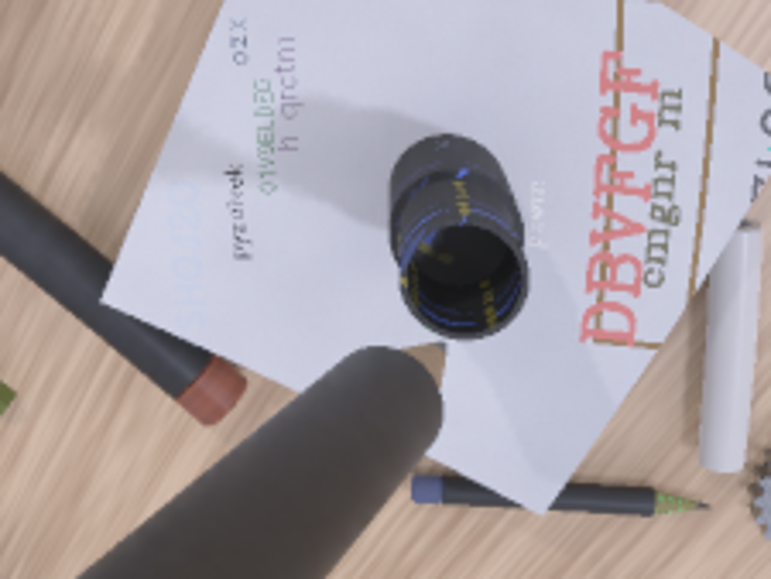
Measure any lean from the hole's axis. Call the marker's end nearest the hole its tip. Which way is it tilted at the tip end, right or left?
right

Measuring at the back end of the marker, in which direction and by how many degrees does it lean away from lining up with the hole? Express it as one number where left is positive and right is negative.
+16°

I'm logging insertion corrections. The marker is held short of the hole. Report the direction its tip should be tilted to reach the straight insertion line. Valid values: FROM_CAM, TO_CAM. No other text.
TO_CAM

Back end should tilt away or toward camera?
away

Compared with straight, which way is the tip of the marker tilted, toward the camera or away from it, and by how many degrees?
Away from the camera, 9°

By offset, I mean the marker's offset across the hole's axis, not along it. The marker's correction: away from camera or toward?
Toward the camera.

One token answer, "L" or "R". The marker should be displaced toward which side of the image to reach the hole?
R

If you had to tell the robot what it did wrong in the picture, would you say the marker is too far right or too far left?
I'd say it's too far left.

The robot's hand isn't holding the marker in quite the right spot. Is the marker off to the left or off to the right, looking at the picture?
It's off to the left.
